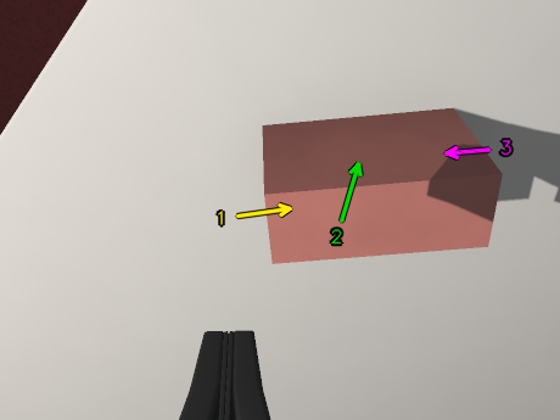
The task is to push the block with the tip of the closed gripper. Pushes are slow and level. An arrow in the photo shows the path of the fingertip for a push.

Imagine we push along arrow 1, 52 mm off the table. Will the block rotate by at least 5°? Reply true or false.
false
